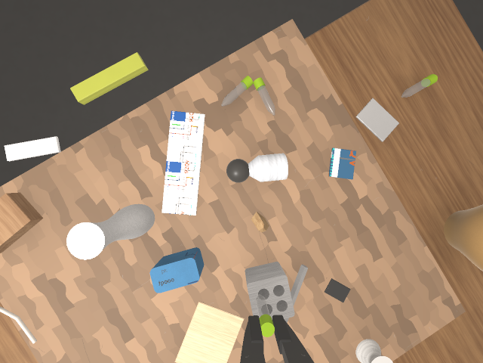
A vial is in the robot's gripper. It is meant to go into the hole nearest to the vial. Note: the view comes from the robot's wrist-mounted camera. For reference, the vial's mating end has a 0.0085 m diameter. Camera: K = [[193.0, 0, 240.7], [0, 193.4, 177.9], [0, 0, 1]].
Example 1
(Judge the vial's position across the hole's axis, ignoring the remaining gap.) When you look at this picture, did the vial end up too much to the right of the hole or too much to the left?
left
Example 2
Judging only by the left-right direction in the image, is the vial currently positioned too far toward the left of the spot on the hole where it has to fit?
Yes
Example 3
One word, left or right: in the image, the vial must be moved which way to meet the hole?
right
